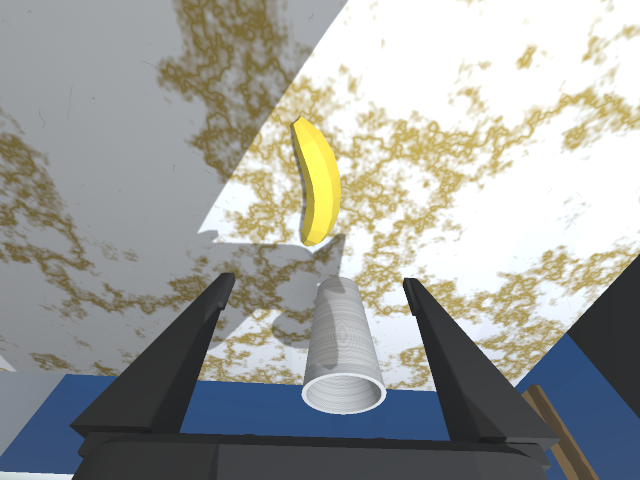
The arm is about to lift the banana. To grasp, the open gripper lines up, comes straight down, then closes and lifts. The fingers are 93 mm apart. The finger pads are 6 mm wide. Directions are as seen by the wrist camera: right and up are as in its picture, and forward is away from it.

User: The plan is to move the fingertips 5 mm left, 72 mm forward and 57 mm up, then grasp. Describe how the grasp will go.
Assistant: It's held firmly, and lifts cleanly.

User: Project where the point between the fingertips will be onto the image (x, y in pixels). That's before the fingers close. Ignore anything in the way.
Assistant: [313, 196]

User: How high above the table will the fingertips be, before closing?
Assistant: 9 mm
